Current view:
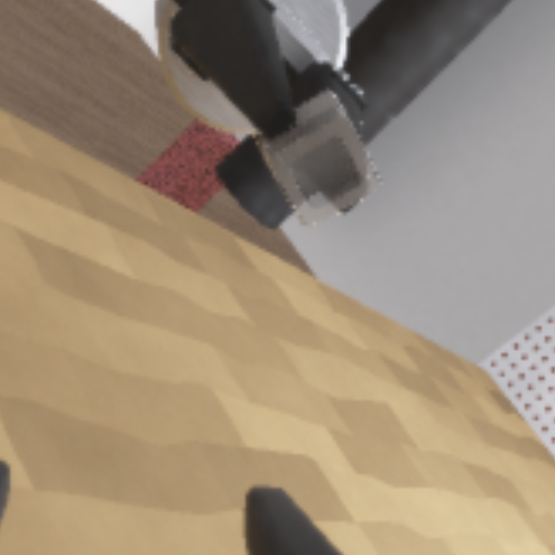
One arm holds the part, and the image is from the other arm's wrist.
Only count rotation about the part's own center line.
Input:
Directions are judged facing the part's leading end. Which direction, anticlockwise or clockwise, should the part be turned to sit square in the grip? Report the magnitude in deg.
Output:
15.2 degrees anticlockwise
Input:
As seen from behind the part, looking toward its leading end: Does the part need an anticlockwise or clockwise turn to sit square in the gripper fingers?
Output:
clockwise
